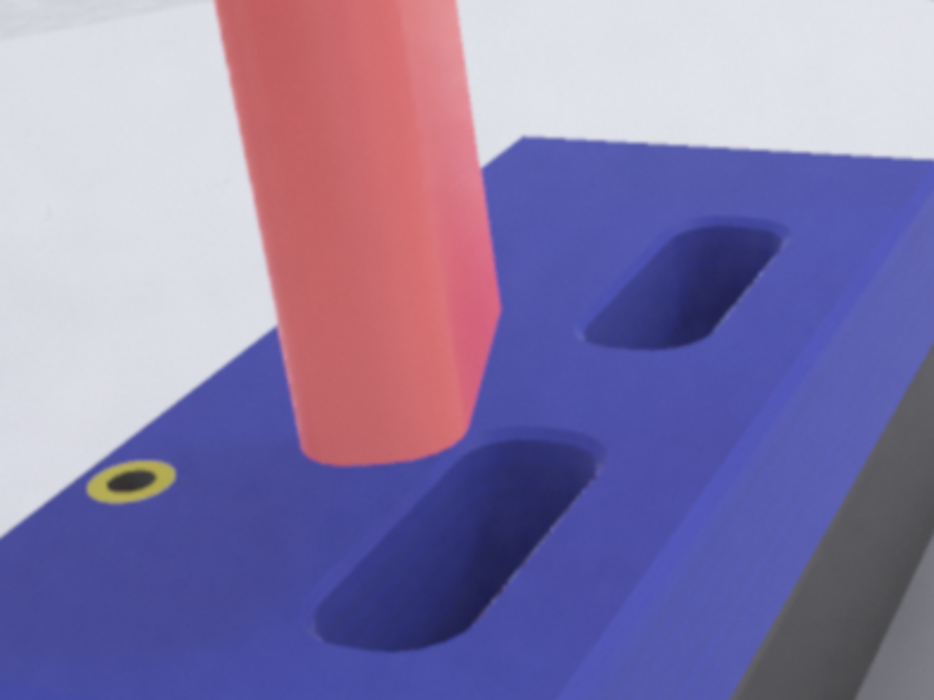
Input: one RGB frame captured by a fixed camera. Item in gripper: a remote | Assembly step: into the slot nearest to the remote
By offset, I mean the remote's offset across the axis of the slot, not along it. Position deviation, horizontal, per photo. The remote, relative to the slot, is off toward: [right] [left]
Left

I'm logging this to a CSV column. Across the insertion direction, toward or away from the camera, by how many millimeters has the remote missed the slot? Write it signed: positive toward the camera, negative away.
-1.4

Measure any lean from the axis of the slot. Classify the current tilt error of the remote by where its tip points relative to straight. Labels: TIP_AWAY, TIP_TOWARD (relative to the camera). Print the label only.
TIP_TOWARD

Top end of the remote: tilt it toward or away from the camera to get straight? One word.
toward

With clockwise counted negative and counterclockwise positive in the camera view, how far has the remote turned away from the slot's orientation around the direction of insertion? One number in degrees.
+20°

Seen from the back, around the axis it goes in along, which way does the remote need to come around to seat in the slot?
Clockwise

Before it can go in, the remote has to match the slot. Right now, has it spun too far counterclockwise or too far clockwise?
counterclockwise
